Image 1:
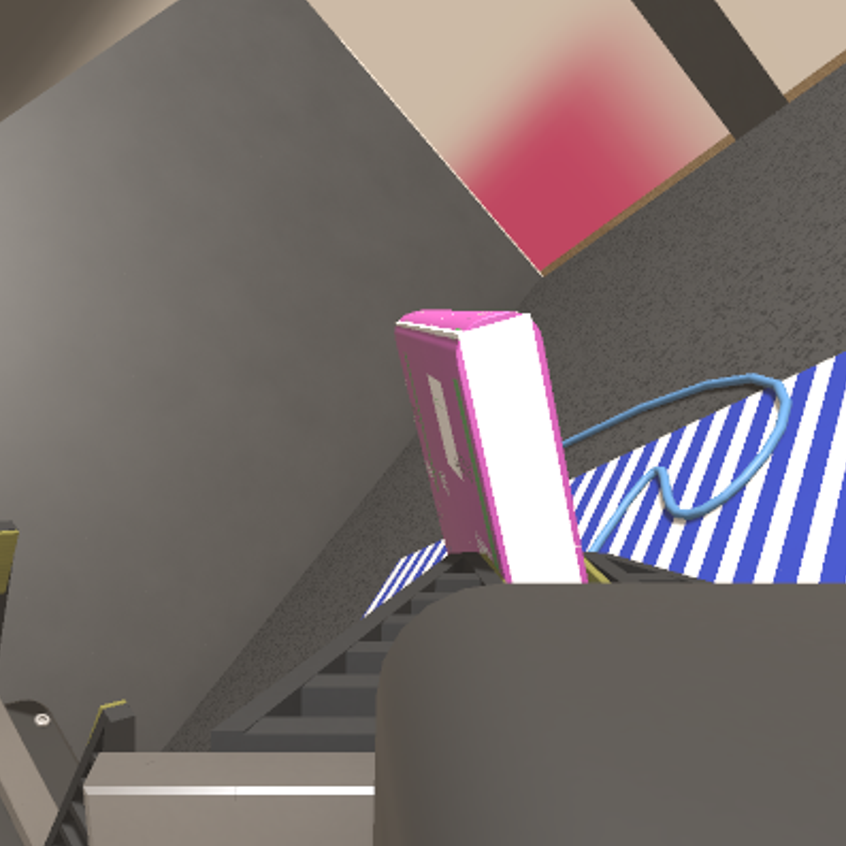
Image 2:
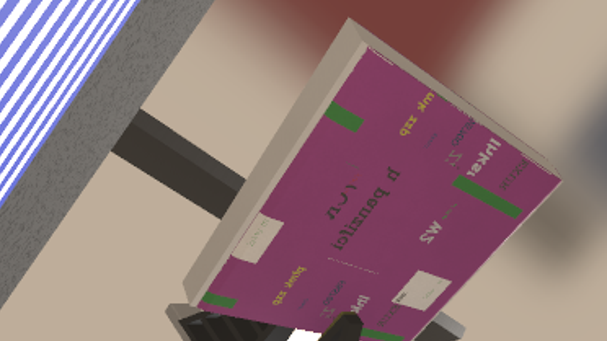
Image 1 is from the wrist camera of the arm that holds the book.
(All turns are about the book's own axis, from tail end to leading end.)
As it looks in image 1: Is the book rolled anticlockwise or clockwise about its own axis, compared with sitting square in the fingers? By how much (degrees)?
Anticlockwise, 16°
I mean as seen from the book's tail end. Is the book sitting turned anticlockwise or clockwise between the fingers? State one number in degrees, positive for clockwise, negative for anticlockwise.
-16
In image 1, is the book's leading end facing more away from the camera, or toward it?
Away
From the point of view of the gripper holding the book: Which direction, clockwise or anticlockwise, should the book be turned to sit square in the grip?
Clockwise
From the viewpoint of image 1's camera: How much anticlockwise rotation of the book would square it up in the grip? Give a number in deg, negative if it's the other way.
-16
